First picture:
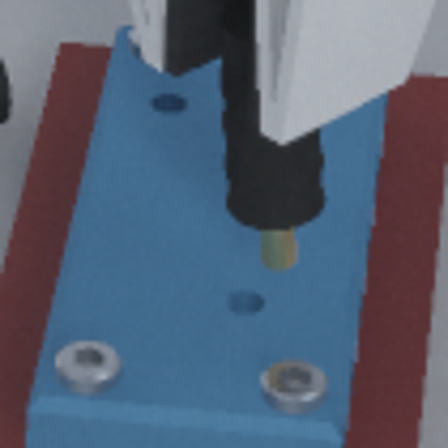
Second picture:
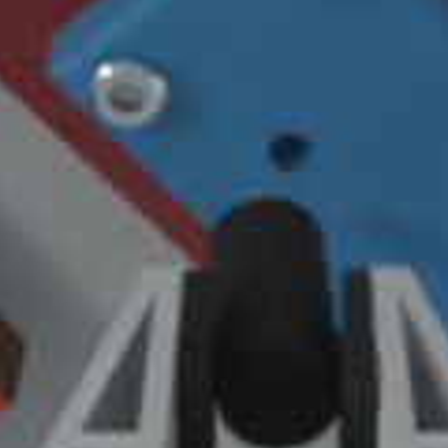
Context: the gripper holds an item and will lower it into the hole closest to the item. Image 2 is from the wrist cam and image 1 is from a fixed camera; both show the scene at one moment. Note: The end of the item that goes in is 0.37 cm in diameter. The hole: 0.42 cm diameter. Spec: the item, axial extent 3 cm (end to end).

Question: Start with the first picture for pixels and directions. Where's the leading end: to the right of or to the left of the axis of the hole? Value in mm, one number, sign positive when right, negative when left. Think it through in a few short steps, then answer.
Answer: Leading end at (278, 260), hole at (244, 302)
Gap along the axis ≈ 5.7 mm
Pushed straight in, it lands at (276, 304)
Its miss has a component of 31.5 px right
Scale that way ≈ 9.5 px/mm
Offset = 31.5 / 9.5 = 3.3 mm
Answer: 3.3
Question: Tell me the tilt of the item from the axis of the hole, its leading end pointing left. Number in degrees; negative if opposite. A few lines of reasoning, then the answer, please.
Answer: Leading end at (278, 260)
10 mm back along its center line: (275, 183)
If it were straight, that would be at (283, 181)
The difference has a component of 8.6 px left
At about 9.71 px/mm, that's 8.6 / 9.71 = 0.9 mm
Its rear end leans asin(0.9 / 10) = 5° that way, so its leading end points right
Answer: -5
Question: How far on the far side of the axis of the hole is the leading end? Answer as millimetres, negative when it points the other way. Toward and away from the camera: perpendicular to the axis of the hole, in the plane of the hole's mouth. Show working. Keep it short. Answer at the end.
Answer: The first picture: leading end at (278, 260), hole at (244, 302)
The second picture: leading end at (263, 206), hole at (289, 152)
Let g be the gap along the axis, d the offset away from the first picture's camera, and s the offset to the right in the first picture
s ≈ 3.3 mm
In the first picture it looks 4.5 mm out along the axis: 0.81 g + 0.59 d = 4.5
In the second picture it looks -2.5 mm across the axis (right is positive): 0.68 d - 0.73 s = -2.5
Solving: g = 5.7 mm, d = -0.1 mm
Answer: -0.1
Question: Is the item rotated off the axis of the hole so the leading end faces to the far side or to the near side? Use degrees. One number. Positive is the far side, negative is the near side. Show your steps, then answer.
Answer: If it were straight, the item would be seen about 54° from end-on
It's seen about 53° from end-on
Its rear end leans 54 - 53 = 1° to the near side, so its leading end points to the far side
Answer: 1
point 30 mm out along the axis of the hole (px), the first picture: (257, 62)
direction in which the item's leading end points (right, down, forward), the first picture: [0.03, 0.81, 0.59]
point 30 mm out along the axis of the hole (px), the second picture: (292, 352)
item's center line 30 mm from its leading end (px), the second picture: (279, 397)
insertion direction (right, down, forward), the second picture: [0.00, -0.53, 0.85]
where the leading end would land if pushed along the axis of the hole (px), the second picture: (263, 172)
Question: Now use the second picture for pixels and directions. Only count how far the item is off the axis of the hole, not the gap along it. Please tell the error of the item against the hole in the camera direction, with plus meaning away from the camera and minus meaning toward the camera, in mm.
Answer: +2.2 mm
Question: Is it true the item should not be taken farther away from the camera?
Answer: Yes
